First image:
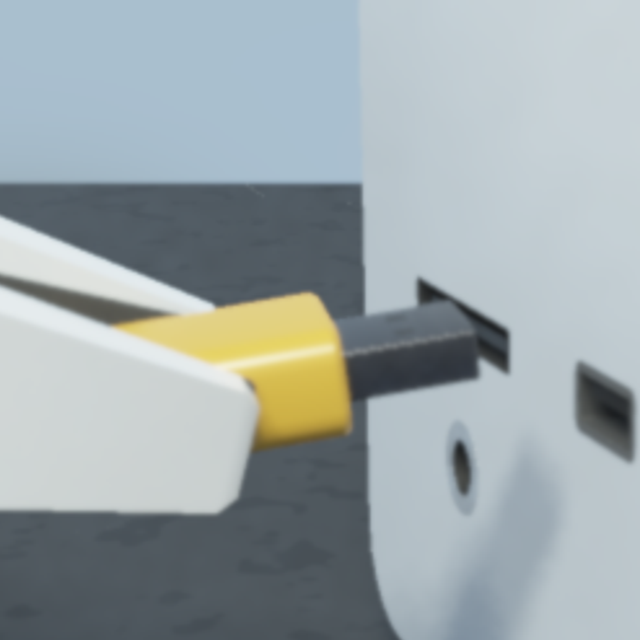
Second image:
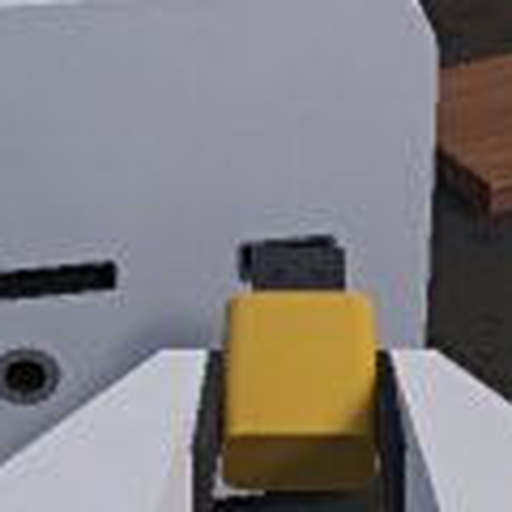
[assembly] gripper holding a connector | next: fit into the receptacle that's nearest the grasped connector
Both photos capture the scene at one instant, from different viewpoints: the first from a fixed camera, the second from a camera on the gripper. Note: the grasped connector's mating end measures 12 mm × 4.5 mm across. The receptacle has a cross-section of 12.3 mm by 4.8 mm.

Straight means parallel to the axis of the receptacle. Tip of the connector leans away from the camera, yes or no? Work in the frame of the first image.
No
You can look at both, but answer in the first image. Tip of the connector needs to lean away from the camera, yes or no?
Yes
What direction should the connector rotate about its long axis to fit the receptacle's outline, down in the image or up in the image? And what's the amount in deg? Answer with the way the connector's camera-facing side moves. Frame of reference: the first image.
0.0°
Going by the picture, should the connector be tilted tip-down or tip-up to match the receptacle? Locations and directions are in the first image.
tip-down
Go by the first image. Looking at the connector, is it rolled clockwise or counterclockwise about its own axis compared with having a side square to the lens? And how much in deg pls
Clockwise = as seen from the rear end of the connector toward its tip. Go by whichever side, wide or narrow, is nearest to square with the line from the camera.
clockwise, 14.8°
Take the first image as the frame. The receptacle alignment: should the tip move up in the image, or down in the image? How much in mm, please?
down, 7.5 mm
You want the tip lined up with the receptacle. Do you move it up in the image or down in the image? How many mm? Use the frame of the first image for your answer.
down, 7.5 mm
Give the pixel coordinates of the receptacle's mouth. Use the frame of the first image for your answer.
(604, 410)
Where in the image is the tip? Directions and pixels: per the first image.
(466, 338)
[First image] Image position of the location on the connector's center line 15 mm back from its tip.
(300, 367)
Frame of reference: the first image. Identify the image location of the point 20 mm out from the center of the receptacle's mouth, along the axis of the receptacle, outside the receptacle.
(397, 431)
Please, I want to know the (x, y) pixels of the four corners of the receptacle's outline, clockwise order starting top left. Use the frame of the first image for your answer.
(579, 369), (632, 400), (631, 453), (578, 420)
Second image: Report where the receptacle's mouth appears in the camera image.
(286, 258)
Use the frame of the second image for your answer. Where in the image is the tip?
(298, 260)
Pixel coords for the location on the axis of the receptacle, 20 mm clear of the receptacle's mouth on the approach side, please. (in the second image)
(311, 336)
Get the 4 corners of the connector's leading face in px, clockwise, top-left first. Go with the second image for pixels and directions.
(252, 246), (344, 246), (343, 273), (253, 273)
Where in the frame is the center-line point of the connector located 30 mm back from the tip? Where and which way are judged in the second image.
(298, 421)
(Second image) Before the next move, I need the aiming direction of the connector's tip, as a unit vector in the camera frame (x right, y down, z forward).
[0.00, -0.66, 0.75]
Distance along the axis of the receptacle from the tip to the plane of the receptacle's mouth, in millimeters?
13.2 mm
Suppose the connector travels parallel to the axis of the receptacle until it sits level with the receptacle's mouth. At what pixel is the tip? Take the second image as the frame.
(282, 211)
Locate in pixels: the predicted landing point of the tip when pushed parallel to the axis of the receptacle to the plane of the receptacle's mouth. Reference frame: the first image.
(604, 326)
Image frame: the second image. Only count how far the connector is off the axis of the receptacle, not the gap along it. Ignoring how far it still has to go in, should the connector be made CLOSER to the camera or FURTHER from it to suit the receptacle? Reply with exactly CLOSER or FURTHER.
FURTHER
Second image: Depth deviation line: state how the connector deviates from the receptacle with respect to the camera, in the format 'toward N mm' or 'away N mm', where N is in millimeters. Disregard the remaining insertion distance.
toward 7.5 mm
